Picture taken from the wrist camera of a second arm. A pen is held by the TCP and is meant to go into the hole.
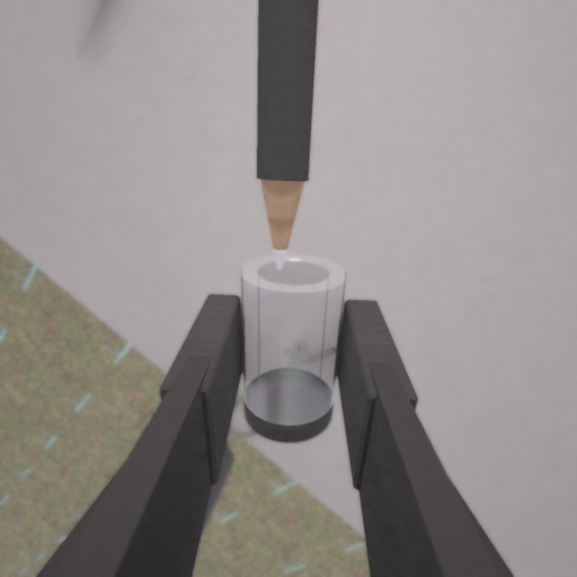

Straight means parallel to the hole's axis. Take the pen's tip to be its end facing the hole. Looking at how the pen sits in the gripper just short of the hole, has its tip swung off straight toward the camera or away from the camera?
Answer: Its tip has swung 5° toward the camera.
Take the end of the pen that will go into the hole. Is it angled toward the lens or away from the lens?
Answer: Toward the lens
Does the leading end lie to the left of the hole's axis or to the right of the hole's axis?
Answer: left
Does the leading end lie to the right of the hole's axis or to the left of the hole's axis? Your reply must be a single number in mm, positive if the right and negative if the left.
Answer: -2.8
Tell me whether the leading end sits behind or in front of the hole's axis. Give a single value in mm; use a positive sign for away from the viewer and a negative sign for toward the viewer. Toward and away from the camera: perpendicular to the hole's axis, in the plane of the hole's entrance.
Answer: -3.8
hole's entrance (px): (293, 270)
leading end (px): (279, 269)
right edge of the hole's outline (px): (329, 271)
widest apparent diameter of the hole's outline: 71 px
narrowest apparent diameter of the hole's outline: 25 px
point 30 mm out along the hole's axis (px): (300, 106)
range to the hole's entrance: 7.4 cm
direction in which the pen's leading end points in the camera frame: [-0.05, 0.94, 0.34]
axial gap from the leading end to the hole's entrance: 1.6 mm
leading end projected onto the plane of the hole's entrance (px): (279, 277)
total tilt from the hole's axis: 5 deg
